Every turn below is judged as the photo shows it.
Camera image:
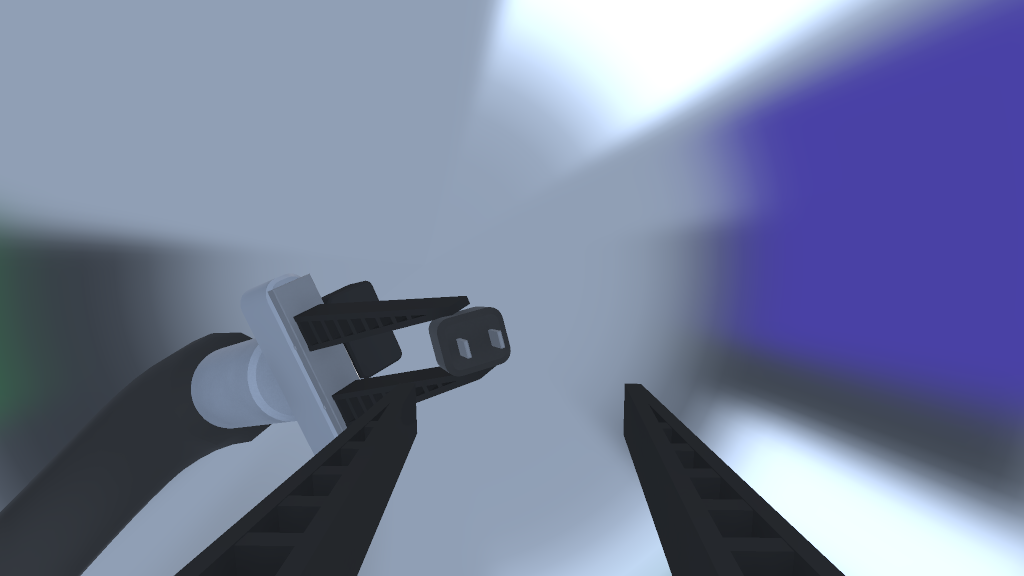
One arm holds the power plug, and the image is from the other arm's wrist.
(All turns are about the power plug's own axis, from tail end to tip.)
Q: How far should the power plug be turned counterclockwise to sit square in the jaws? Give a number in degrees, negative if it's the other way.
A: +10
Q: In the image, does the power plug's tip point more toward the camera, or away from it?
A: Toward
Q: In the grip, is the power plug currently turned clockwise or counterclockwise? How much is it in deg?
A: 10° clockwise
